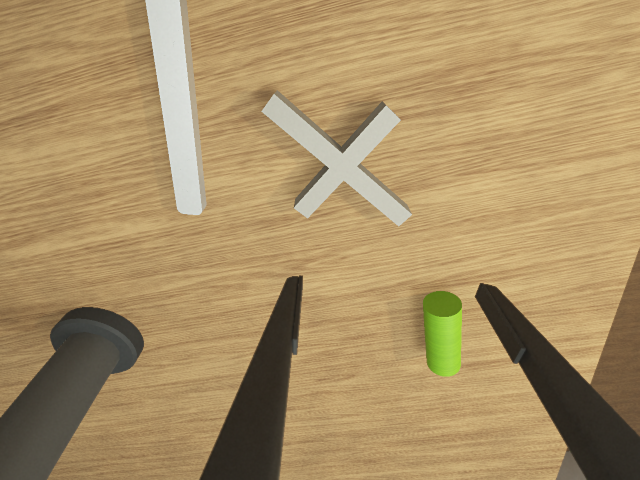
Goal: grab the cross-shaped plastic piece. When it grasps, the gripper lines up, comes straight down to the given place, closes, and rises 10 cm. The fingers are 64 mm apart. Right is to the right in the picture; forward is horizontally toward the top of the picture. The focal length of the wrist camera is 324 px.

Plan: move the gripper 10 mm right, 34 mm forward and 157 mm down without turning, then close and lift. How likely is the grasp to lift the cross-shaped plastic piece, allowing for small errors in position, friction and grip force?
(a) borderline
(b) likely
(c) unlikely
a

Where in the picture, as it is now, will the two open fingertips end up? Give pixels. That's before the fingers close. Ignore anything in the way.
(328, 105) and (416, 110)
